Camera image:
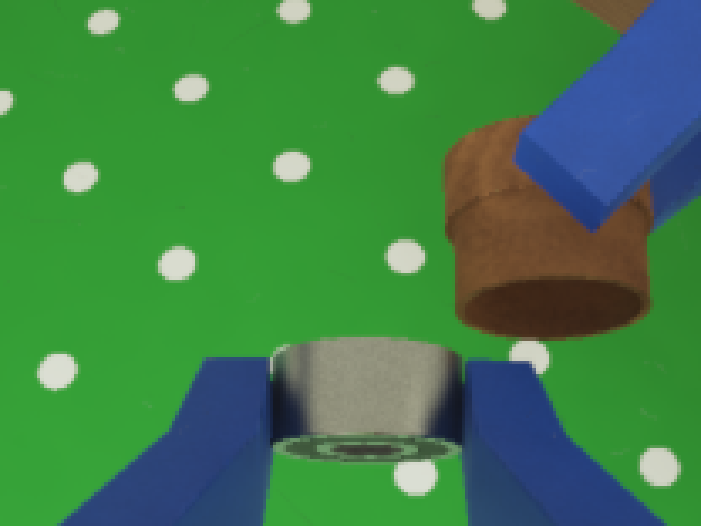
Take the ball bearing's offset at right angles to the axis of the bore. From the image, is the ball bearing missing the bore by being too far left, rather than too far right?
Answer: Yes
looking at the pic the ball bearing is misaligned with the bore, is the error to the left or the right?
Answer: to the left
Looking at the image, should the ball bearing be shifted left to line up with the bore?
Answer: No
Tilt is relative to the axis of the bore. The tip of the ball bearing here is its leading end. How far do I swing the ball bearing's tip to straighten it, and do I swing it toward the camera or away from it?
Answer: 2.9°, away from the camera
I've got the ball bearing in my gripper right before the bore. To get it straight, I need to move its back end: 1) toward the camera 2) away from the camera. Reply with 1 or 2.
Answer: 1
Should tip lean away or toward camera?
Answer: away
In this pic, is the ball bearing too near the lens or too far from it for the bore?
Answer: Too near
